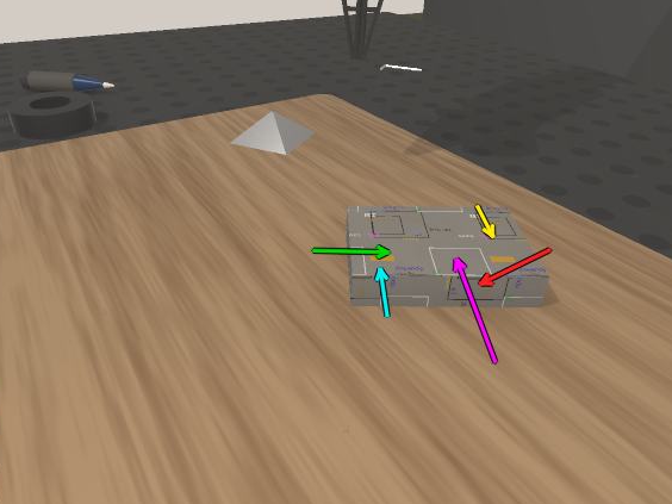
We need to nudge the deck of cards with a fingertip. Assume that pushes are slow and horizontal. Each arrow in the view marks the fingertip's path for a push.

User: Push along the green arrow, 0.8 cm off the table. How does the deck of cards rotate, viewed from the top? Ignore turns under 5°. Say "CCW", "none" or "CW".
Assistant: none
